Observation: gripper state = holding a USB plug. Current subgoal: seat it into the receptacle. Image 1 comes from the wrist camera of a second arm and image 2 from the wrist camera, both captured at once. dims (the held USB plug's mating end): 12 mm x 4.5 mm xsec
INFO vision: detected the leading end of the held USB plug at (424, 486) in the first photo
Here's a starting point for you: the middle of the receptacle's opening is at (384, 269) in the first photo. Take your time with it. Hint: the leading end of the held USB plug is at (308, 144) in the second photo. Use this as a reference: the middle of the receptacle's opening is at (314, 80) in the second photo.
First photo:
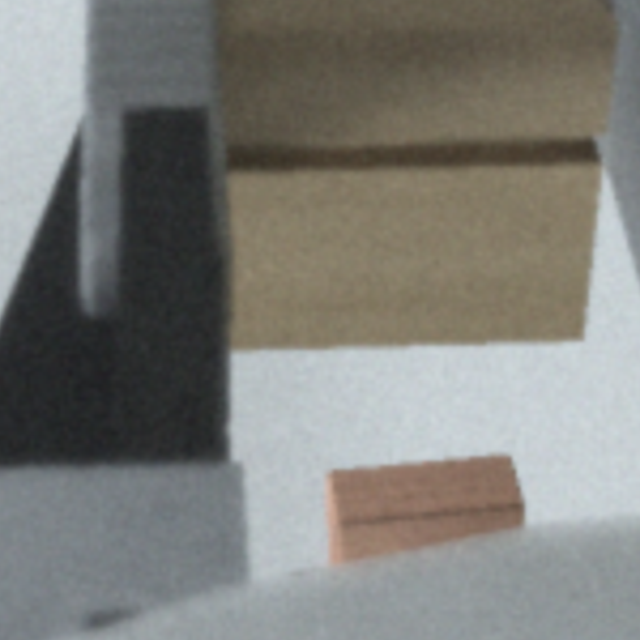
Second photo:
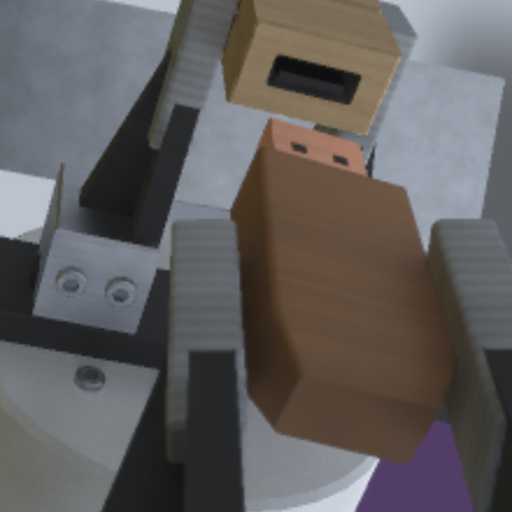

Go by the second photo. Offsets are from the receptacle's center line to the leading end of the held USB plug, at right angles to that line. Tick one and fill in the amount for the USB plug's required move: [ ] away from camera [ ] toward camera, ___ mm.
Away from camera, 2 mm
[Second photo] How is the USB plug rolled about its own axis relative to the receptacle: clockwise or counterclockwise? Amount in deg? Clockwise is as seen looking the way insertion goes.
2.5° clockwise
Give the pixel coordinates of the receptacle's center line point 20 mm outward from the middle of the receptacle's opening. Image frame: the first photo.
(371, 512)
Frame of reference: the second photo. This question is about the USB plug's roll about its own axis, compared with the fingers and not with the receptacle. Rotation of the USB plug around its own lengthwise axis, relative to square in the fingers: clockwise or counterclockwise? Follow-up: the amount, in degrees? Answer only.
18.9° clockwise
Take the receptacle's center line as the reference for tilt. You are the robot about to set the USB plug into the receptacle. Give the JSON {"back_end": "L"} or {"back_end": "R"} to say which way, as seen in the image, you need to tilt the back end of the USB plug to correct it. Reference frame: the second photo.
{"back_end": "R"}
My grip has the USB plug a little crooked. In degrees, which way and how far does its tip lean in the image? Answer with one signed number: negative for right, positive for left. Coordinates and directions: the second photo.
-2.1°
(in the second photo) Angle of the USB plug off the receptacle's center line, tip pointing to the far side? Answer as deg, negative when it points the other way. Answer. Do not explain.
1.3
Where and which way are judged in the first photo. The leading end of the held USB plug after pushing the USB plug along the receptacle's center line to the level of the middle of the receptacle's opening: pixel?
(439, 269)
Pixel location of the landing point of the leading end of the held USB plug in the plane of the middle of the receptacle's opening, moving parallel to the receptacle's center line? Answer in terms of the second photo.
(291, 75)
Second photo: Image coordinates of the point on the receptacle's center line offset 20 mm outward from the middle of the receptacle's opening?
(336, 159)
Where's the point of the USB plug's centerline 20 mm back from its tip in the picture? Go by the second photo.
(325, 241)
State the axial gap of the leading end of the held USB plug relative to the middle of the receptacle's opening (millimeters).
18
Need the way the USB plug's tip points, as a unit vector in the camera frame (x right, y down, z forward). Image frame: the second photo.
[-0.01, -0.52, 0.85]
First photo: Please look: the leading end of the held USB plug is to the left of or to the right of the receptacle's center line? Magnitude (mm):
3 mm right
